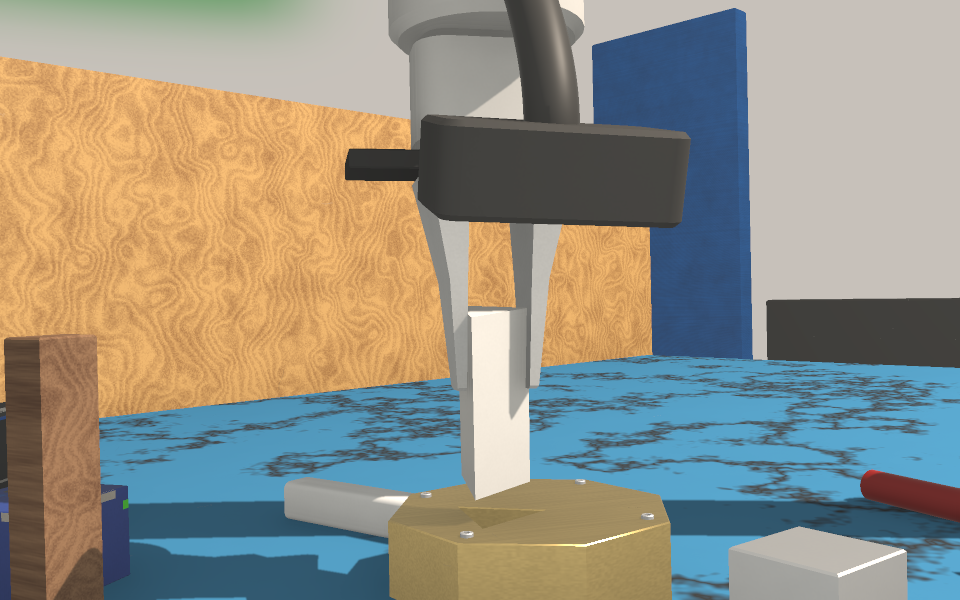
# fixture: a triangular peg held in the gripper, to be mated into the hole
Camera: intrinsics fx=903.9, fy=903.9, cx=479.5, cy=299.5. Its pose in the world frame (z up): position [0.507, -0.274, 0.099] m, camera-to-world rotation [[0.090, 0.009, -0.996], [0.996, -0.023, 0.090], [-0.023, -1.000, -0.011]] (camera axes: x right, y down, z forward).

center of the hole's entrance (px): (495, 514)
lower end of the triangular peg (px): (488, 485)
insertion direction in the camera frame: [0.02, 1.00, 0.01]
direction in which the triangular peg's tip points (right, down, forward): [0.02, 0.99, 0.15]
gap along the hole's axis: 10 mm
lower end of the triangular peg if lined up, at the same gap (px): (494, 484)
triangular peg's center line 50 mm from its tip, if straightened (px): (485, 332)
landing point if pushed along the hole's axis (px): (489, 515)

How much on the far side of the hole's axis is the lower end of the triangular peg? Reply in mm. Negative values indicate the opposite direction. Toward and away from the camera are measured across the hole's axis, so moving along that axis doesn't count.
-1

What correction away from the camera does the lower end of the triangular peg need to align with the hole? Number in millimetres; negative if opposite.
1

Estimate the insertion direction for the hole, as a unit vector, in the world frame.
[0.00, 0.00, -1.00]

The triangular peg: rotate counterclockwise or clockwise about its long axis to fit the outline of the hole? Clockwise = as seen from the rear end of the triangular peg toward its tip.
counterclockwise

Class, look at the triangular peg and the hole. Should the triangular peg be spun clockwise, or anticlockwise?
anticlockwise

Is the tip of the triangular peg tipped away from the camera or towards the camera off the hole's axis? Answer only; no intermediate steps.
away

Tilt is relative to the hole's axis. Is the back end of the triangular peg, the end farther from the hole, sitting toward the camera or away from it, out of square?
Toward the camera

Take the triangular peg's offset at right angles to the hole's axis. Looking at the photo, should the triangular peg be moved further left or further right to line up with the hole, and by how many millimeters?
Further right, 2 mm

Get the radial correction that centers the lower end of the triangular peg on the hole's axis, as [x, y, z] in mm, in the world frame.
[-1.0, 2.1, 0.0]

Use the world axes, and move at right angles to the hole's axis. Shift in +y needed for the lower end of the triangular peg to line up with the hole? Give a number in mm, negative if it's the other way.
2
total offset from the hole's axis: 2 mm
